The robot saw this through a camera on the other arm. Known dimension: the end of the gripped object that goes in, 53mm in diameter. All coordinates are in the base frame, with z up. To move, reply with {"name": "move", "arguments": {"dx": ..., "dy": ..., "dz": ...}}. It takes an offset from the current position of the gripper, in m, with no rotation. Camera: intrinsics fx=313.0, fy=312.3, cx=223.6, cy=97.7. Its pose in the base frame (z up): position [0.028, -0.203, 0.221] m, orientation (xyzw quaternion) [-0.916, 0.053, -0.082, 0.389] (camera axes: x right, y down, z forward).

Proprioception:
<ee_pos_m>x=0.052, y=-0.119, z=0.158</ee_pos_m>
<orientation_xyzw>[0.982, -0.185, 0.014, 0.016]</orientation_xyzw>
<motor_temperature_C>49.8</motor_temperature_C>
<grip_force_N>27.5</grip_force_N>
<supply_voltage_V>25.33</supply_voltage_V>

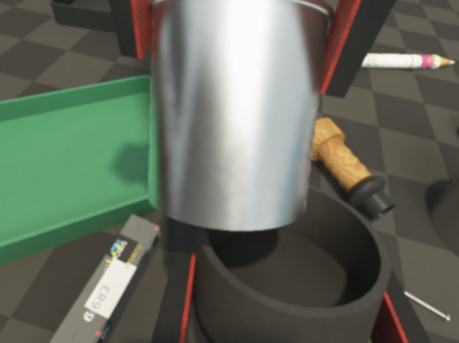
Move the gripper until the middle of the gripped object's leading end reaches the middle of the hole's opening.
{"name": "move", "arguments": {"dx": 0.021, "dy": -0.012, "dz": -0.005}}
